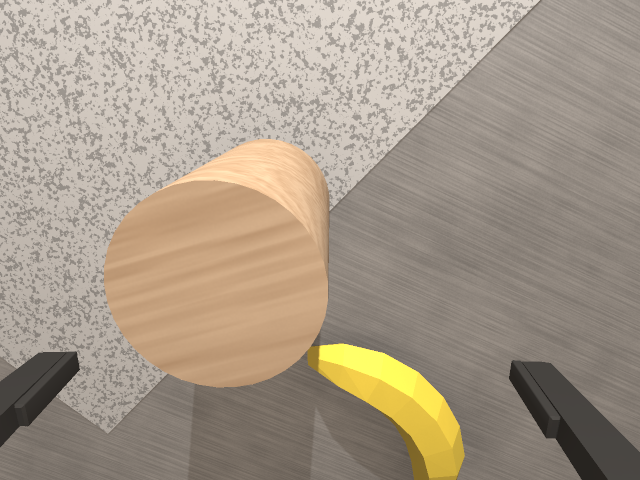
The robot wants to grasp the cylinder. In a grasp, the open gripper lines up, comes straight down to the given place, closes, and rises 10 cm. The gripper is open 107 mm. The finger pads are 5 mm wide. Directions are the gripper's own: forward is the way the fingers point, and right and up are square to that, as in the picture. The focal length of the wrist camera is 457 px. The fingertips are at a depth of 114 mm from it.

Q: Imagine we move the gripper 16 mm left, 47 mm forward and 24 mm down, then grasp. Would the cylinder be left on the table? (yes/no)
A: yes

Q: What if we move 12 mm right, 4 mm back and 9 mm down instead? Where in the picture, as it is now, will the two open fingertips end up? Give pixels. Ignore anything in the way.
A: (125, 401) and (560, 411)

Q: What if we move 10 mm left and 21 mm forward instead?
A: (82, 319) and (445, 325)
